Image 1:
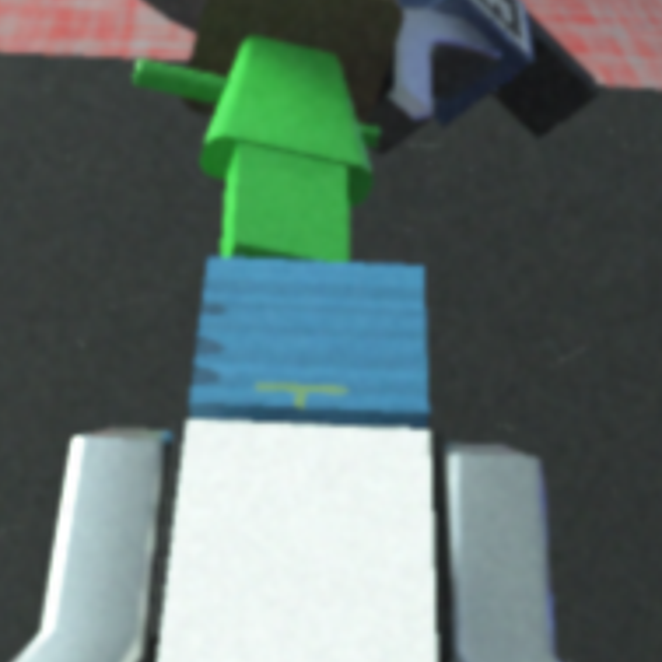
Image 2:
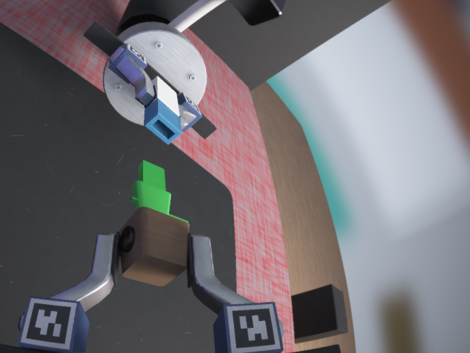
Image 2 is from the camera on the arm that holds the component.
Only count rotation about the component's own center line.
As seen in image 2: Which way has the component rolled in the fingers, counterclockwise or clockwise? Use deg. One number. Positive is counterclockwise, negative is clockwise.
-30.1

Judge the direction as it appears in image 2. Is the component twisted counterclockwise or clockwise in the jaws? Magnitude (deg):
clockwise, 30.1°

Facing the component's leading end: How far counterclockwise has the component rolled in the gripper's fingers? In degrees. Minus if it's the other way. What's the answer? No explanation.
30.1

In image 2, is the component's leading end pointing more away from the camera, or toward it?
away
